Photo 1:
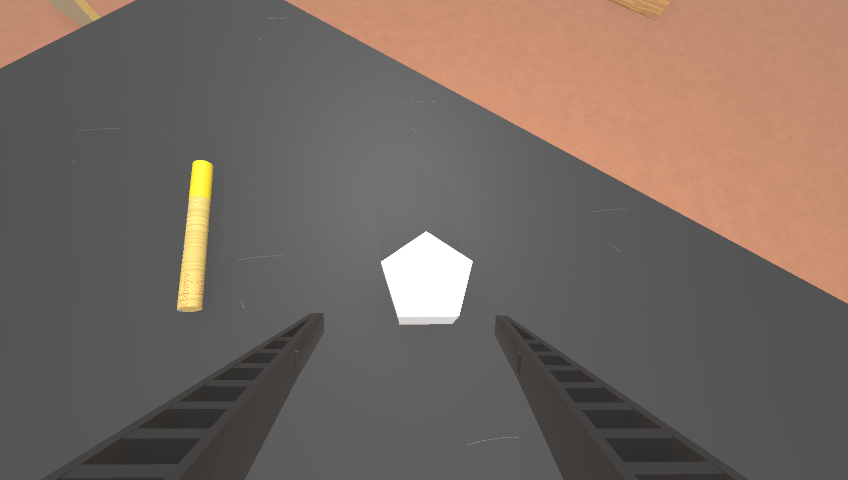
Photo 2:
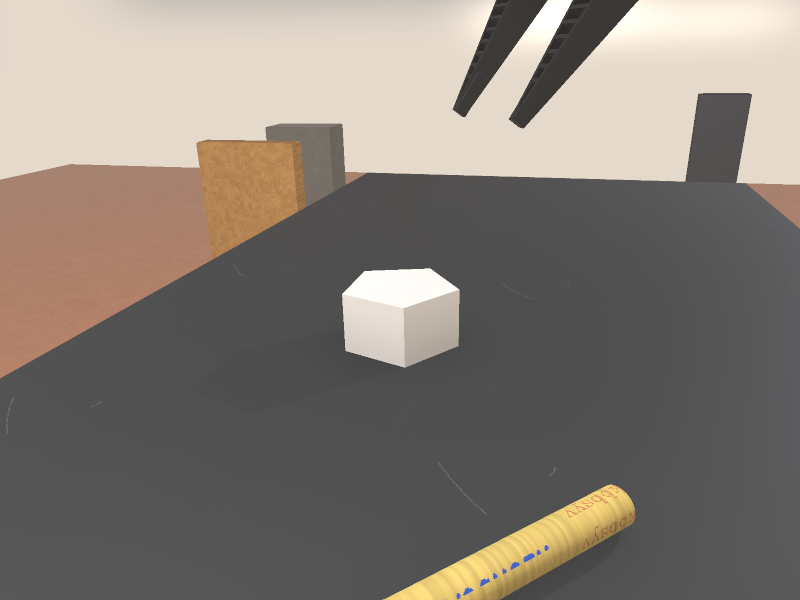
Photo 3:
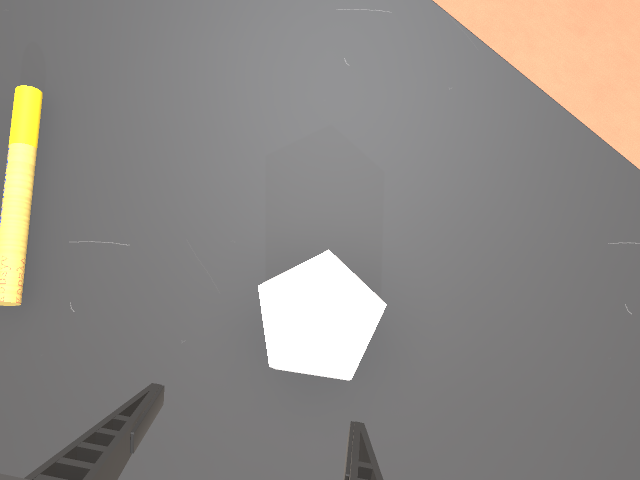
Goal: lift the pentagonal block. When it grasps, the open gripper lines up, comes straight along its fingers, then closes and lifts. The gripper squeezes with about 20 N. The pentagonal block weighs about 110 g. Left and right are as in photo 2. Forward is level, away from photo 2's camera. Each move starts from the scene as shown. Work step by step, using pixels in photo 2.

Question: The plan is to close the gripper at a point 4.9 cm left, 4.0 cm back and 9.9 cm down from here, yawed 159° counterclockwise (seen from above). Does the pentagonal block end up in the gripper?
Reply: Open fingertips: [401, 332] and [403, 287]
Their height above the table: 3.6 cm
Way in: a finger hits the pentagonal block at [394, 286].
Answer: No

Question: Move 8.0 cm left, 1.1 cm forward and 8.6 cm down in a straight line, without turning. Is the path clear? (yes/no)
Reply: Path of the gripper's tip: [484, 118] to [352, 260]
Height above the table: 13.5 cm to 4.9 cm
Nothing is in the way.
Answer: yes
